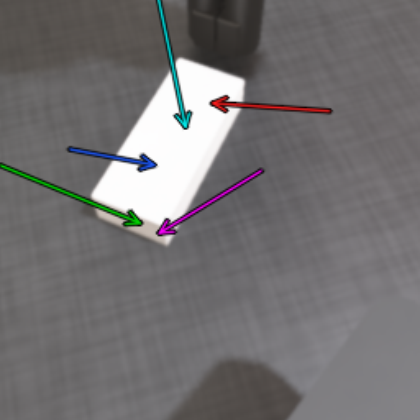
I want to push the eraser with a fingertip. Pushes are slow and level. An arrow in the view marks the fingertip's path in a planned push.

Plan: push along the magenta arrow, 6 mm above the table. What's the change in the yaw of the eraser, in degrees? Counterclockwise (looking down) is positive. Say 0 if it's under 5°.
-20
